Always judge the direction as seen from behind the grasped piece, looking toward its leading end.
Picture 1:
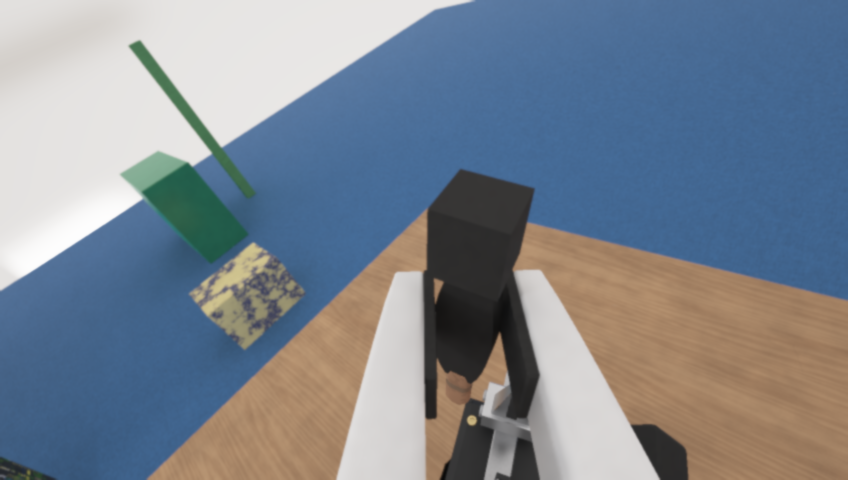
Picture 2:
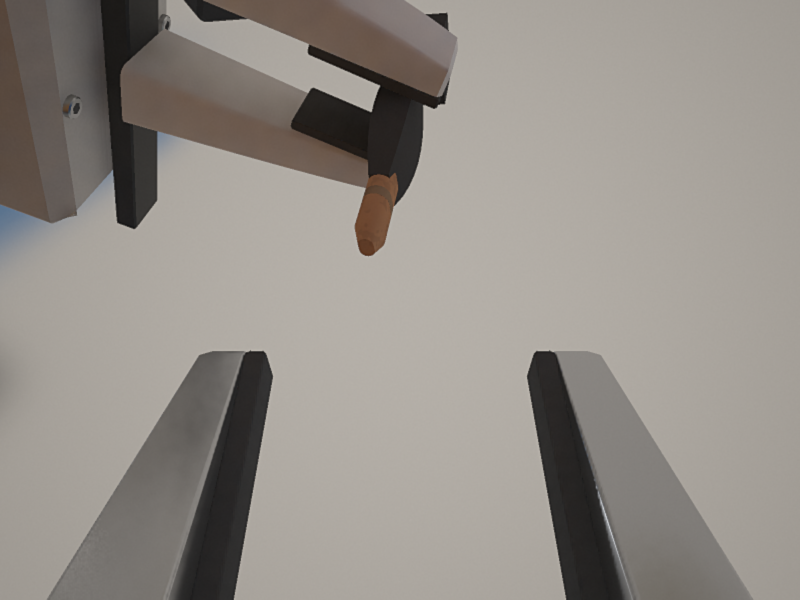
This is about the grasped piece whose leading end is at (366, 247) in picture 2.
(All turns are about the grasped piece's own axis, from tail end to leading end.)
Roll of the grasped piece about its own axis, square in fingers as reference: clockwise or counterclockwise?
Clockwise
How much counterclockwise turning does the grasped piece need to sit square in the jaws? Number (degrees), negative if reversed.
27
